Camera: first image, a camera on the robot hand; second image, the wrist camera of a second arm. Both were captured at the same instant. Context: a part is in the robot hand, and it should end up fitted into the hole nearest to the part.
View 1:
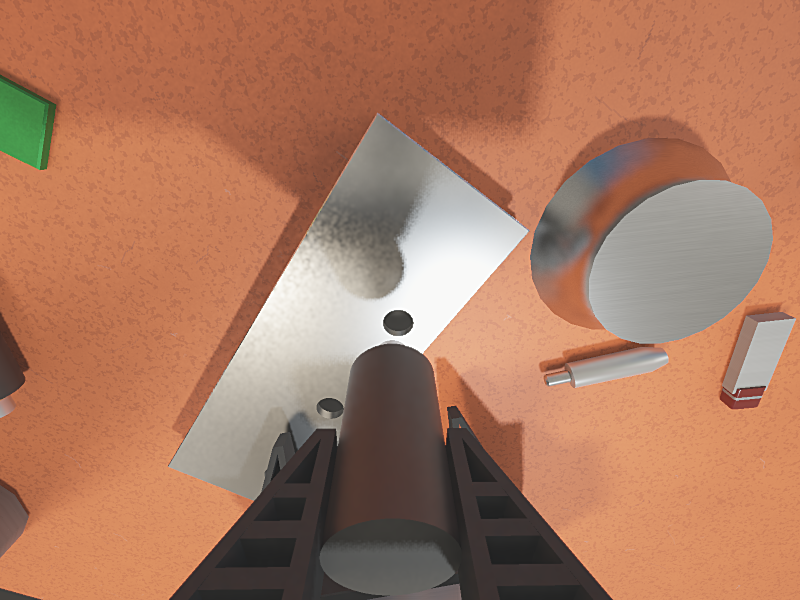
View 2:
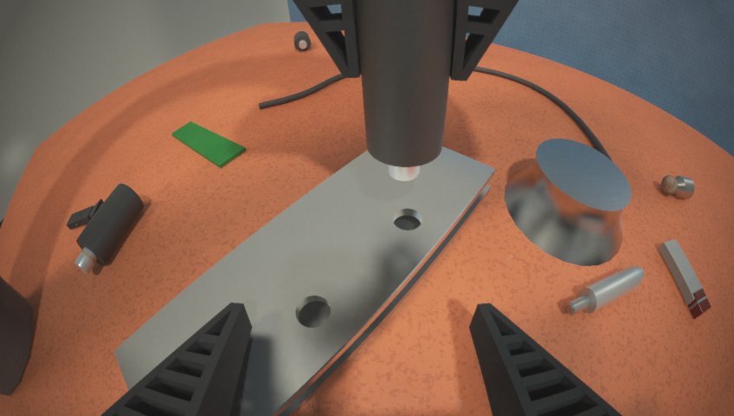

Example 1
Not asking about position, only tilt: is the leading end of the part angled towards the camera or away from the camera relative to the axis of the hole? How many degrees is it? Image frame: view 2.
Away, 2°
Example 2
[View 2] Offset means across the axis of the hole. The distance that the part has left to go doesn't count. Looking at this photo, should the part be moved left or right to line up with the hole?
It should be moved right.
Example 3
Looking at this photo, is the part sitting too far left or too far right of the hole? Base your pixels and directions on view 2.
It's sitting too far left.
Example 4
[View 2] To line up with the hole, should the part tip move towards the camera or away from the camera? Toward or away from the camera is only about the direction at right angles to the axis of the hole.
Towards
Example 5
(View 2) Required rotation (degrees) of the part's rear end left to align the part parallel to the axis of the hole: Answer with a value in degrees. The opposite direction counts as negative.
+1
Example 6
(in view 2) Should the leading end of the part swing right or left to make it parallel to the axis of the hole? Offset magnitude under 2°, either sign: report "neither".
neither
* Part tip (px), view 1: (392, 353)
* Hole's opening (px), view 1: (398, 323)
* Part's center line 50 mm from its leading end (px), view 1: (391, 508)
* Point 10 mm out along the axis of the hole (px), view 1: (398, 337)
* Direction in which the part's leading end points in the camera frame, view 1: [-0.02, -0.47, 0.88]
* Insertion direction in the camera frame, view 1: [-0.01, -0.44, 0.90]
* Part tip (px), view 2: (403, 170)
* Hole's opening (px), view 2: (407, 219)
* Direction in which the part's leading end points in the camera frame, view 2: [0.06, 0.68, 0.73]
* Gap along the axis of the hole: 22.8 mm
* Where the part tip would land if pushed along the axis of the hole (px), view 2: (402, 215)
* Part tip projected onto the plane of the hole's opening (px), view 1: (393, 318)
